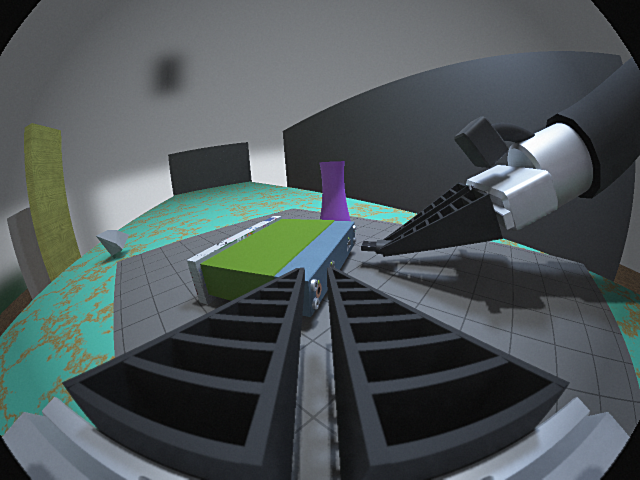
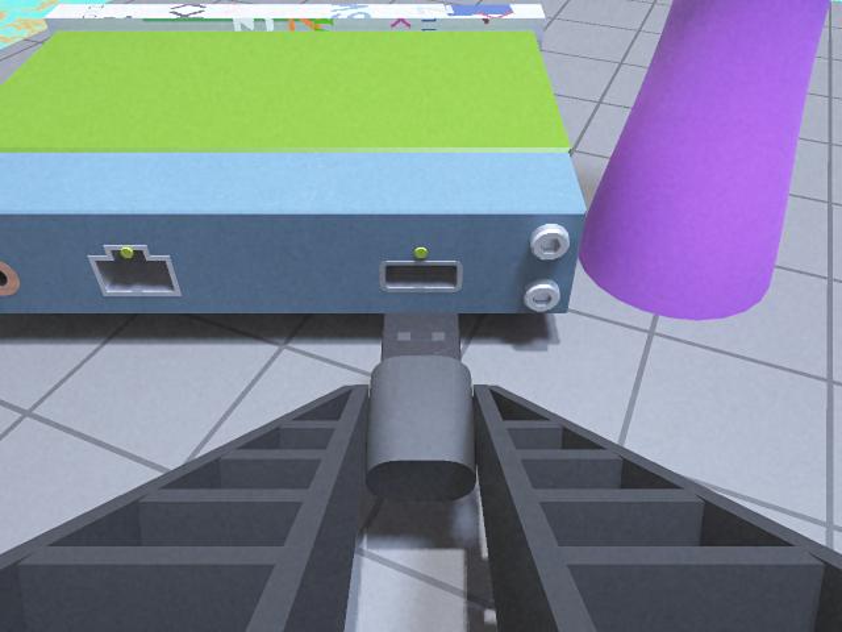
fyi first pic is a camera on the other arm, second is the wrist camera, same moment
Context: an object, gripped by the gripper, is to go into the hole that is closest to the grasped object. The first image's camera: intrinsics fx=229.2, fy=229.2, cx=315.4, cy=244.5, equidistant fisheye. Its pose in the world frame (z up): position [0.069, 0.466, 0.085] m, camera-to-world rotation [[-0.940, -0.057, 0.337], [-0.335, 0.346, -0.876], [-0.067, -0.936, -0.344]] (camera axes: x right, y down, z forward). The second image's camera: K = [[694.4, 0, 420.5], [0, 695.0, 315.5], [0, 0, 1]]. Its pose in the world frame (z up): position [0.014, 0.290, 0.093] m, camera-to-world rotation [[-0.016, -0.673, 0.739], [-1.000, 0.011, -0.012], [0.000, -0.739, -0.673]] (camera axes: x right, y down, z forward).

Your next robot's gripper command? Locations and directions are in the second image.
It's lined up and straight, so push it straight in.
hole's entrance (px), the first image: (348, 244)
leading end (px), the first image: (362, 245)
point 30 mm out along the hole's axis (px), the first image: (384, 247)
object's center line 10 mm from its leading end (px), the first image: (374, 246)
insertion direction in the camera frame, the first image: [-0.93, -0.06, 0.35]
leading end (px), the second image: (421, 321)
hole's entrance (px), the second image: (420, 276)
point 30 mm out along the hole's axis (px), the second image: (420, 409)
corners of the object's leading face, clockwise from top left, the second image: (383, 311), (458, 311), (457, 332), (384, 331)
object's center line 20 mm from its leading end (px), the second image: (421, 418)
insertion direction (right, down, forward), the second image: [0.00, -0.67, 0.74]
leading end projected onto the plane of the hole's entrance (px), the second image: (421, 276)
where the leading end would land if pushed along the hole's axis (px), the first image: (348, 244)
